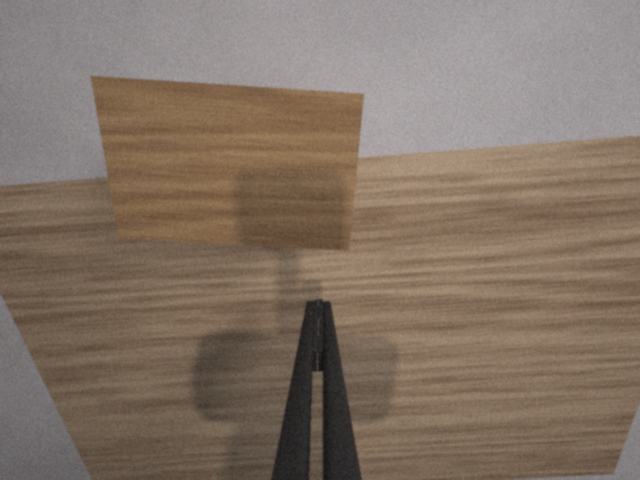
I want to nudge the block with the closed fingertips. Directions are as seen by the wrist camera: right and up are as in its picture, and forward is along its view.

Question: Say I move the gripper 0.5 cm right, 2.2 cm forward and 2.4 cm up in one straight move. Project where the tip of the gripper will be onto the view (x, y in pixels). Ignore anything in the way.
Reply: (326, 260)

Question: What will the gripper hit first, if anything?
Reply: Nothing

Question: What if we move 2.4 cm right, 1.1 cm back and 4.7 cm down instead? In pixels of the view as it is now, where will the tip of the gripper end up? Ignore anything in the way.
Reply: (367, 411)

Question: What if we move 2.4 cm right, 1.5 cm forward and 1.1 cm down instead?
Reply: (360, 321)

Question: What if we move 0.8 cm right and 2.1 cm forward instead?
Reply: (331, 300)

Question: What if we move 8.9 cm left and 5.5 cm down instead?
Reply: (150, 412)

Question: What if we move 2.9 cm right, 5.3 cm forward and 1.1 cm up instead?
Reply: (358, 275)

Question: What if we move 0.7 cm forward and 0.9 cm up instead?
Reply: (318, 290)

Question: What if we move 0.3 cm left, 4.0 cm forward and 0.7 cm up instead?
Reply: (314, 283)
